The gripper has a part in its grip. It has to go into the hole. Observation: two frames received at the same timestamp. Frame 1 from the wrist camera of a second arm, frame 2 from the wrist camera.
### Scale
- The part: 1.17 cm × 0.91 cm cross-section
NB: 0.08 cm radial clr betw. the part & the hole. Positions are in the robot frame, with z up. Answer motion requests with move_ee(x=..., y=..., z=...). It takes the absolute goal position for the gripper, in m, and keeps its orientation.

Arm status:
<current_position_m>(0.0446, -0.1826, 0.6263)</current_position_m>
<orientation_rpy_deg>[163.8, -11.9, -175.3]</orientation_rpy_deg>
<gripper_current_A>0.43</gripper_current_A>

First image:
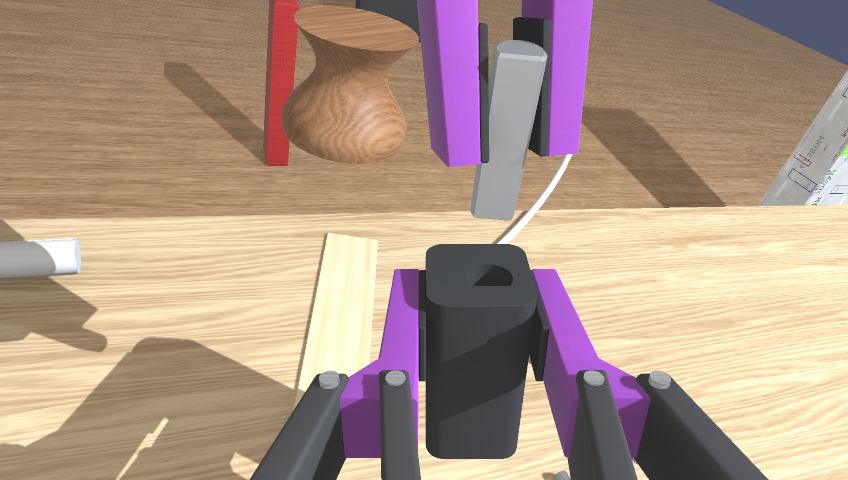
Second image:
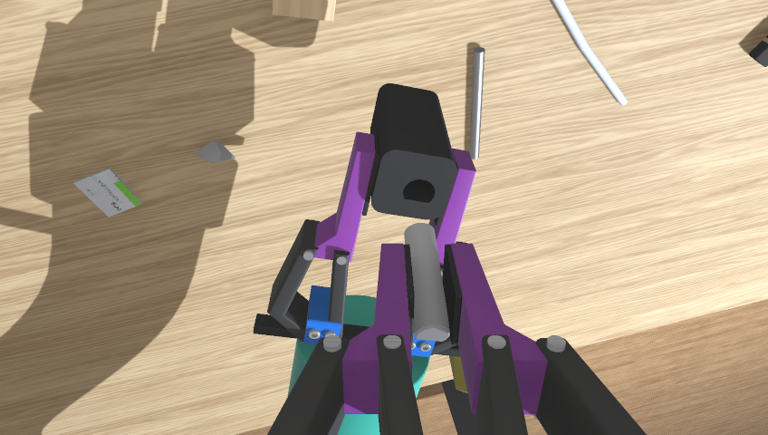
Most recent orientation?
[163.8, -11.9, -175.3]
